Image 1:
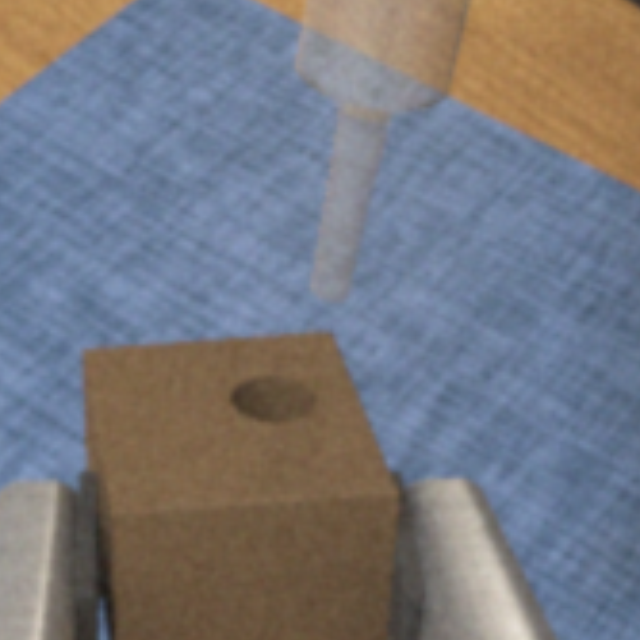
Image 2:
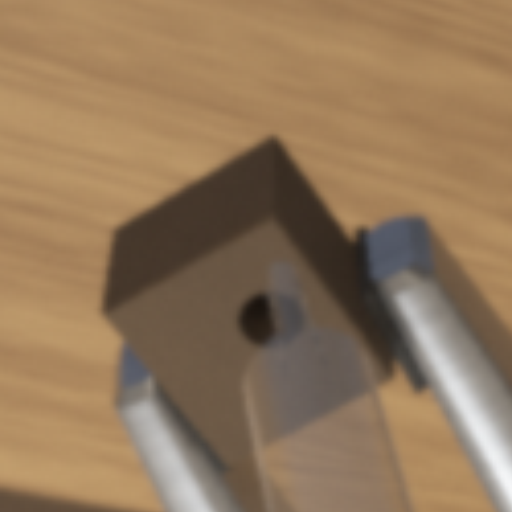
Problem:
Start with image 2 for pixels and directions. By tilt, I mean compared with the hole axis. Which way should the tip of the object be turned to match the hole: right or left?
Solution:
Right
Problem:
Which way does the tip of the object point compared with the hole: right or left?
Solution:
Left
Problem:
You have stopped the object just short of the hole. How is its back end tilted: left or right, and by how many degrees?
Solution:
Right, 8°
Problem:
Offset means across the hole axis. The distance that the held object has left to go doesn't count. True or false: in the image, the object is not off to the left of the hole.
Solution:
True
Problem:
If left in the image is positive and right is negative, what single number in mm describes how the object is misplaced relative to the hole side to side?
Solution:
-1.0 mm
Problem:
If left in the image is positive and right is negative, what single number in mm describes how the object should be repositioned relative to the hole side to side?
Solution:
+1.0 mm
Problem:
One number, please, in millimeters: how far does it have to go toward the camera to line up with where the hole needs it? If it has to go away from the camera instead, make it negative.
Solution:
-9.2 mm
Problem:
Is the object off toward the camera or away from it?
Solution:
toward
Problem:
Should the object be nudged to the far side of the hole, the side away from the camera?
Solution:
Yes
